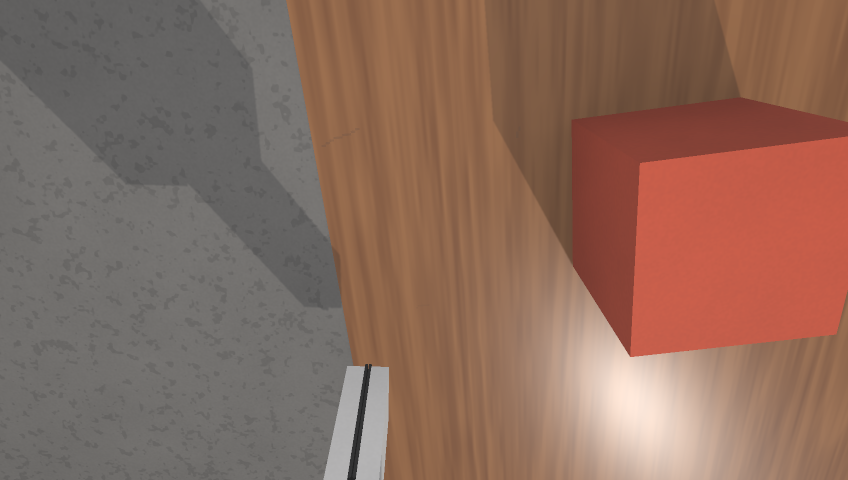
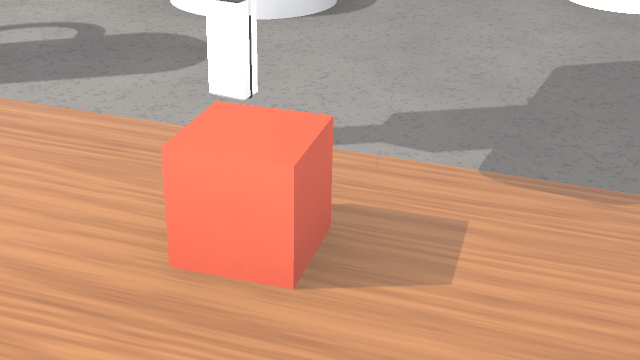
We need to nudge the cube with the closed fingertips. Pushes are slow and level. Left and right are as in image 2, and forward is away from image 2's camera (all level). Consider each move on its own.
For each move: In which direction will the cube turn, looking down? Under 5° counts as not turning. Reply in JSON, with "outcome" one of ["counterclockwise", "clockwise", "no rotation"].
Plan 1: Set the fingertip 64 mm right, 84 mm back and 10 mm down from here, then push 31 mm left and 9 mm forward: {"outcome": "counterclockwise"}
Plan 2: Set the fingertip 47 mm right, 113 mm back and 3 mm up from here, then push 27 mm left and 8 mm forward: {"outcome": "clockwise"}
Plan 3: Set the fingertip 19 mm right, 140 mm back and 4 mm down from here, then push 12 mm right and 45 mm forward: {"outcome": "counterclockwise"}
